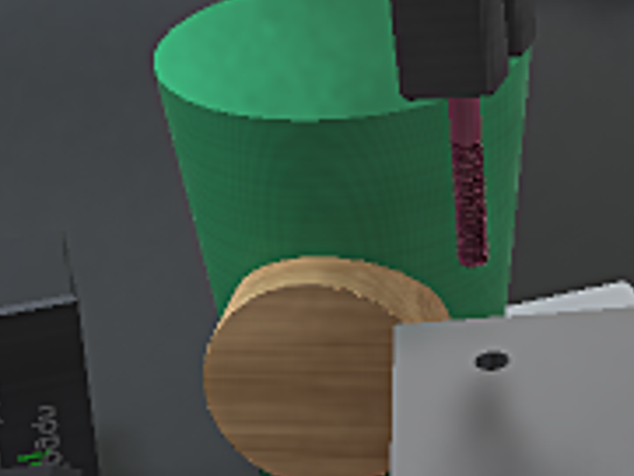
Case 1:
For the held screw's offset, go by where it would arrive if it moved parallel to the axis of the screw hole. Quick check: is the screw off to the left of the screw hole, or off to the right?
It's off to the left.

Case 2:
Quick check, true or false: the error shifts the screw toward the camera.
False

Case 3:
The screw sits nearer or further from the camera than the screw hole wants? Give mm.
Further, 6.7 mm.
